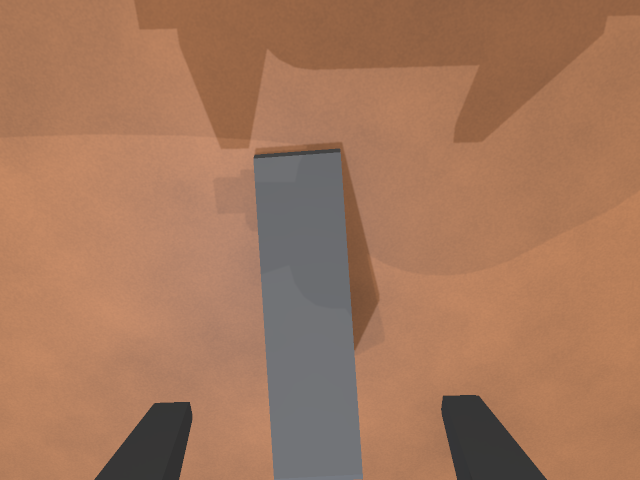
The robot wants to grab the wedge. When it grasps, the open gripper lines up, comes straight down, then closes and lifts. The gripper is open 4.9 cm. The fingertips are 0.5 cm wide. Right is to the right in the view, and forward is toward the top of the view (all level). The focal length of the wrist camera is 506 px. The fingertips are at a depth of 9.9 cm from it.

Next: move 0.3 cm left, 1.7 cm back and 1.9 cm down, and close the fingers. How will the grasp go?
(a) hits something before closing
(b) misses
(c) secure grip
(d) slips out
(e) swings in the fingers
b
